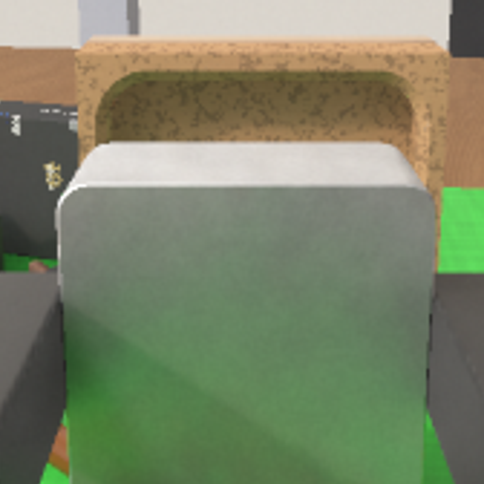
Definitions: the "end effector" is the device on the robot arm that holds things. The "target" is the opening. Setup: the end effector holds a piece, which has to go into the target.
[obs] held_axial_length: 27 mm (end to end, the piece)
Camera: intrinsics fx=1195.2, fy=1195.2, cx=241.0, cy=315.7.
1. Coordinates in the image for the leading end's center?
(245,298)

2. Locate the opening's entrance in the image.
(261,235)

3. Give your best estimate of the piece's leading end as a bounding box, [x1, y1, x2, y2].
[82, 142, 408, 441]

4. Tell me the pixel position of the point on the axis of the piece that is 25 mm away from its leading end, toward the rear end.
(246,358)

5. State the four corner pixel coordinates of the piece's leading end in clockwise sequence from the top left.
(82,142), (408,142), (395,441), (95,441)

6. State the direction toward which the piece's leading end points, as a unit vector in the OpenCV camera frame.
[0.00, -0.32, 0.95]

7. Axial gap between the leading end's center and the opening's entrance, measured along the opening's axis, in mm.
Hard to tell when looking along the axis: about 19 to 41 mm. A side view would help.

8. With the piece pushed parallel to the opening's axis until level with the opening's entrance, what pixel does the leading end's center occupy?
(244,232)

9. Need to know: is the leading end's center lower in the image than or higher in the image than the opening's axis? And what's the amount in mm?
higher, 0.5 mm

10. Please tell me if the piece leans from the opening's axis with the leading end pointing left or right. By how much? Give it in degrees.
0 degrees

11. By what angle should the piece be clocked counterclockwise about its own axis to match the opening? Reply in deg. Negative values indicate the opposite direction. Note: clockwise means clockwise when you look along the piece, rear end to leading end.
0

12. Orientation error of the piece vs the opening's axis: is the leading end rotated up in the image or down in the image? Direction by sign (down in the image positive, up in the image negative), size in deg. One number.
0
